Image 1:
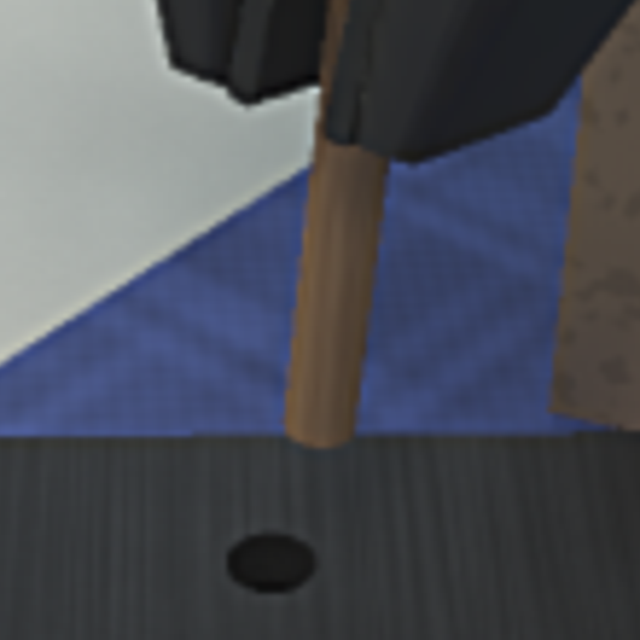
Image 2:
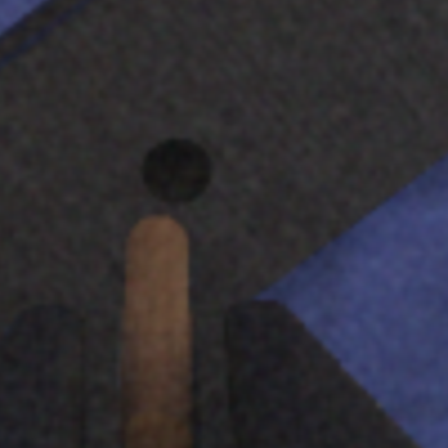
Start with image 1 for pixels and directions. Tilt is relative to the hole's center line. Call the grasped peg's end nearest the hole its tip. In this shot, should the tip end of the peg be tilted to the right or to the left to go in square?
It should be tilted to the right.
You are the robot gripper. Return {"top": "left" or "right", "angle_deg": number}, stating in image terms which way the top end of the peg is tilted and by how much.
{"top": "right", "angle_deg": 3}
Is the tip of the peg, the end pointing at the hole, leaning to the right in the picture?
No
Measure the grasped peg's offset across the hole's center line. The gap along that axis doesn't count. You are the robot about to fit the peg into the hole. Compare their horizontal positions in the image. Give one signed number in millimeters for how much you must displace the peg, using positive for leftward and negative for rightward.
+3 mm
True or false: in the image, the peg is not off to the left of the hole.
True
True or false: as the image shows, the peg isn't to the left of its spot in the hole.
True
